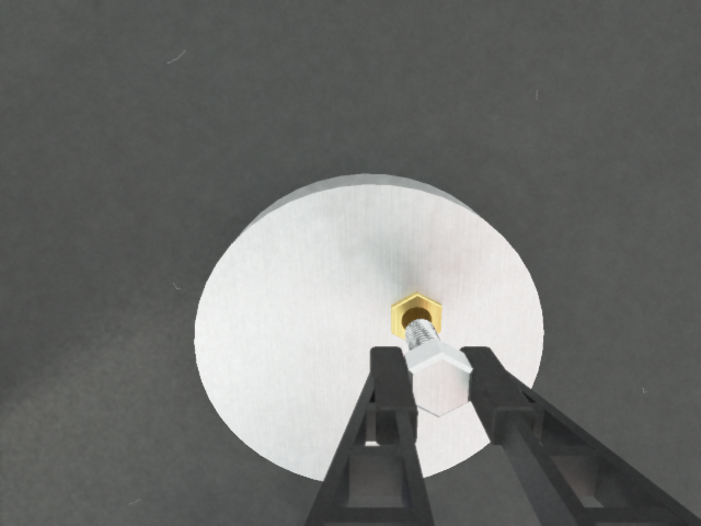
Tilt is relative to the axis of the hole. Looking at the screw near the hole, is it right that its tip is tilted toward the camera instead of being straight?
No
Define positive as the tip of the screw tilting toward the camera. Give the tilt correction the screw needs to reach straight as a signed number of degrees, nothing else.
5.9
